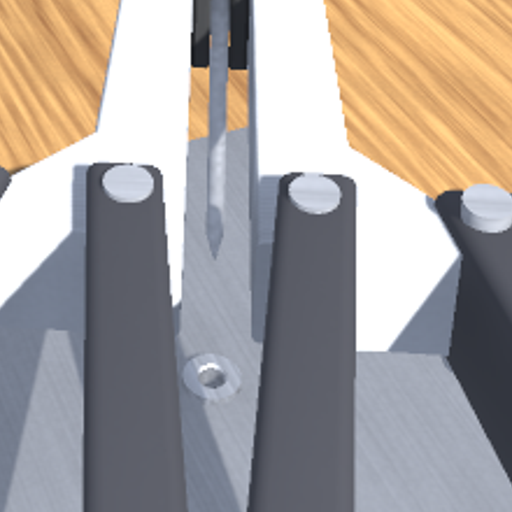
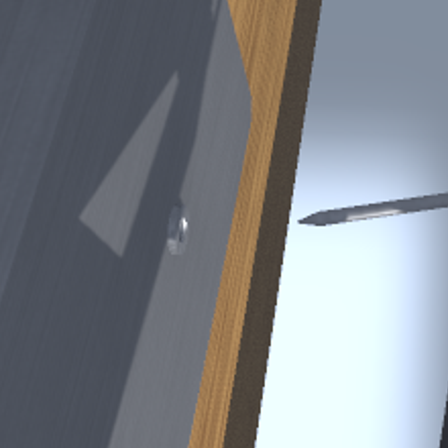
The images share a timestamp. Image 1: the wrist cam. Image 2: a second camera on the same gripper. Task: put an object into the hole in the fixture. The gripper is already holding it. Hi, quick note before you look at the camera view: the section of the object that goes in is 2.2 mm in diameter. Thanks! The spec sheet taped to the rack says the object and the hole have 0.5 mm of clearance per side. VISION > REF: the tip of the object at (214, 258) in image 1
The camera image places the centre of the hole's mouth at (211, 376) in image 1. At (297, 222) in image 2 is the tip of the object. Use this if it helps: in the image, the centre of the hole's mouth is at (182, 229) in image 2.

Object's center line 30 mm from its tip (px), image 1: (219, 25)
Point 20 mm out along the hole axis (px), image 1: (216, 256)
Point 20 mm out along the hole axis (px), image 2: (315, 235)
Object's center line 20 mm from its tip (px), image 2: (426, 202)
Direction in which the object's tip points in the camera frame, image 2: [-0.97, 0.12, -0.20]
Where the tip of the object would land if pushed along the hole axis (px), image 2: (187, 217)
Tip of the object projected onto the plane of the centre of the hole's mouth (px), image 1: (210, 358)
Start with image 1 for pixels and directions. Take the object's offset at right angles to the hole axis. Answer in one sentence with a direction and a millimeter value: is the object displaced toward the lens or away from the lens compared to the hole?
It is displaced 3 mm away from the lens.
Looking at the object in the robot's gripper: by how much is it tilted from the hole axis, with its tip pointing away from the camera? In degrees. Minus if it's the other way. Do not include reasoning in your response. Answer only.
-18
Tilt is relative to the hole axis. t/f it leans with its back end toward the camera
false
